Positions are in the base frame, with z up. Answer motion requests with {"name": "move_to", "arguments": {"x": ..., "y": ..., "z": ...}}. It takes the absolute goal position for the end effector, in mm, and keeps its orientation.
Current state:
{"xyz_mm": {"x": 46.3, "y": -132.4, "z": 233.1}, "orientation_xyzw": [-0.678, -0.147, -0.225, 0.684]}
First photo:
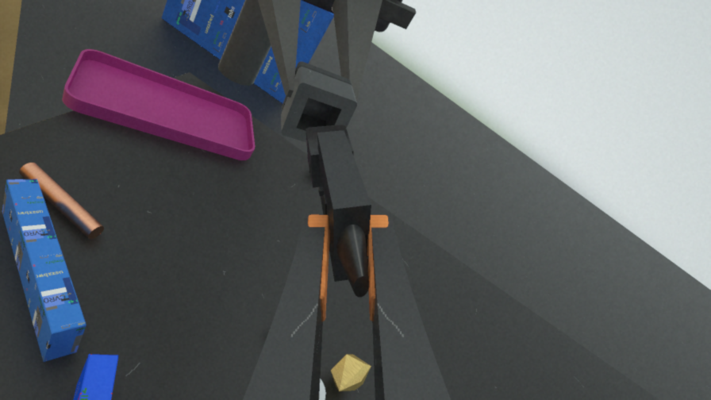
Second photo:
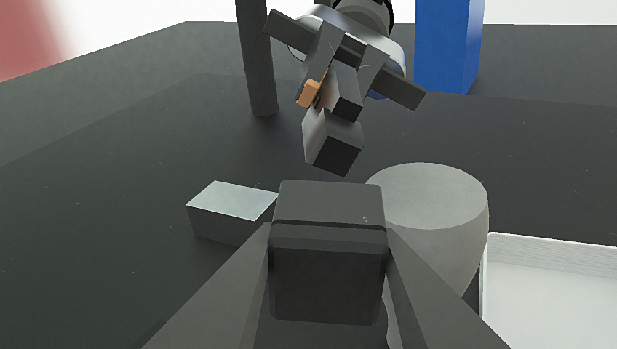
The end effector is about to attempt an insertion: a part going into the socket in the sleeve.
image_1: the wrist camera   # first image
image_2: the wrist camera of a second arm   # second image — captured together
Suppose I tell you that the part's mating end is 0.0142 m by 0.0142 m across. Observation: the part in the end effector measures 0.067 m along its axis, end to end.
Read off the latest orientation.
[-0.678, -0.147, -0.225, 0.684]
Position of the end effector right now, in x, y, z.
{"x": 46.3, "y": -132.4, "z": 233.1}
